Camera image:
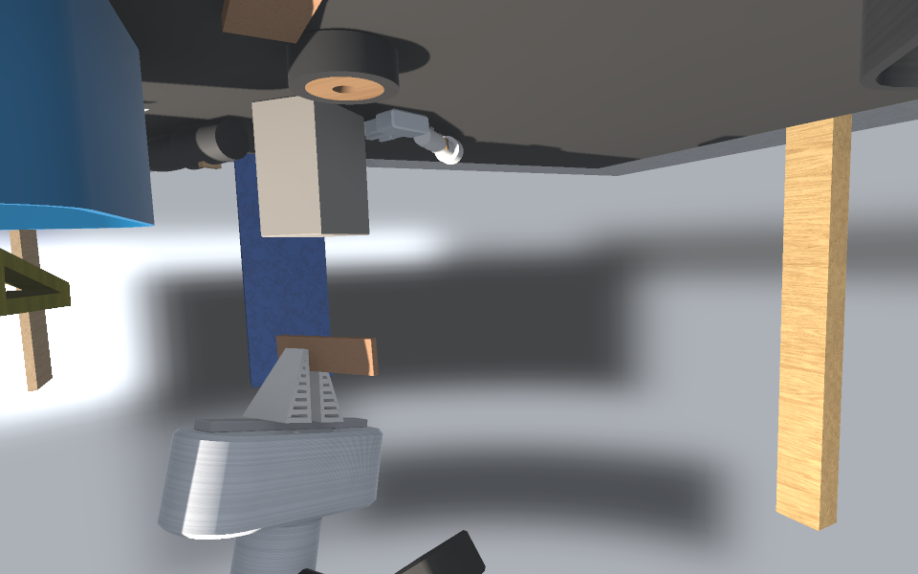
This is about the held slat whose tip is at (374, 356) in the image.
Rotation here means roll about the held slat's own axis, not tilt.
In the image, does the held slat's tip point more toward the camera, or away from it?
Toward
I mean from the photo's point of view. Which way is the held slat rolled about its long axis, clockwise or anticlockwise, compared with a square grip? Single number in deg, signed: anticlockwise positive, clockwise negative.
17
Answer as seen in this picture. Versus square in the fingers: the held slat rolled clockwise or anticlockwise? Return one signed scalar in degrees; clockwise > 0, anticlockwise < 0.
-17
